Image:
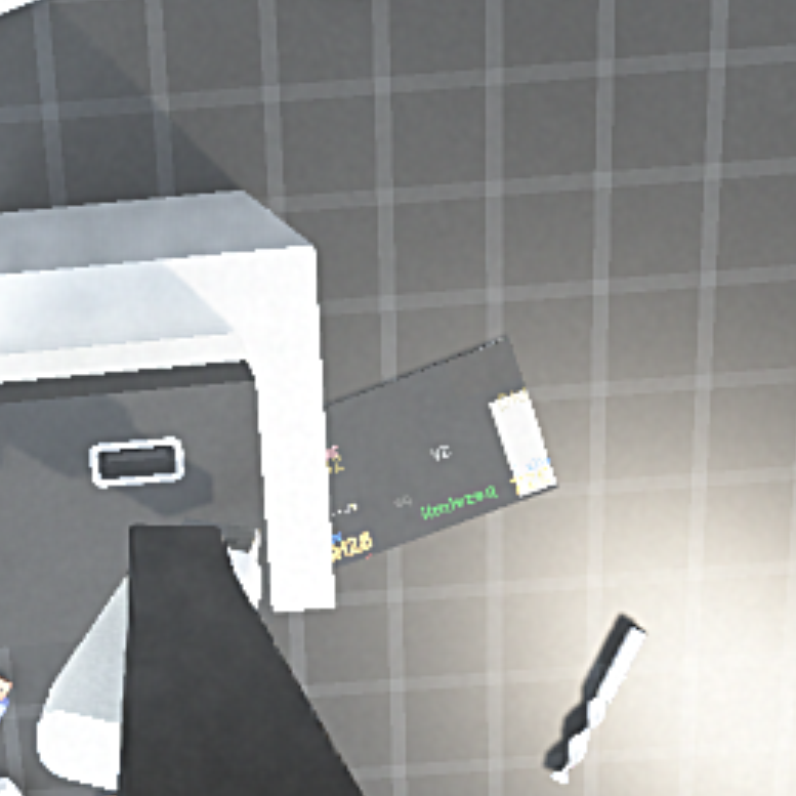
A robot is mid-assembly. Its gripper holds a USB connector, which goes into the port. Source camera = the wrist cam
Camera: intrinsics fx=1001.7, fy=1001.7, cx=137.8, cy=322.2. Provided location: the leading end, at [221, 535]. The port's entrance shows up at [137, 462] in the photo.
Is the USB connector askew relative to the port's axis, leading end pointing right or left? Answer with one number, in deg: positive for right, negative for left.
19

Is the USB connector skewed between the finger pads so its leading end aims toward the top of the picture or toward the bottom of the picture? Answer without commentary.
Up

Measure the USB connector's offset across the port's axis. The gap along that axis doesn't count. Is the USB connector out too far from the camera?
Yes

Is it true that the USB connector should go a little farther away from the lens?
No

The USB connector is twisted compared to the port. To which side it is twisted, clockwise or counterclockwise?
Clockwise

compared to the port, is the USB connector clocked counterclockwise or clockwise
clockwise

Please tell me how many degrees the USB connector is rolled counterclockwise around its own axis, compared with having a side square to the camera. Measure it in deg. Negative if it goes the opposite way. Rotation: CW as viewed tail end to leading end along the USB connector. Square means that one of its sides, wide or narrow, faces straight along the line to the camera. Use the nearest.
23

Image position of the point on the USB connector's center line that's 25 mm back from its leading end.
[177, 618]

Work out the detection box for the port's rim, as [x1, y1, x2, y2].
[96, 444, 177, 480]

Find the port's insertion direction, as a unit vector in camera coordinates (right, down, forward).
[0.00, -0.21, 0.98]

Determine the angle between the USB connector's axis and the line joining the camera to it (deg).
30

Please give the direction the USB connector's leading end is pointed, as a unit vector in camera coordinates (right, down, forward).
[0.31, -0.25, 0.92]

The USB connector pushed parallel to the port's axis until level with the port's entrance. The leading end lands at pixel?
[218, 522]

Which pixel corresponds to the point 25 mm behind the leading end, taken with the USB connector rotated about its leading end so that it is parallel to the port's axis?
[237, 615]
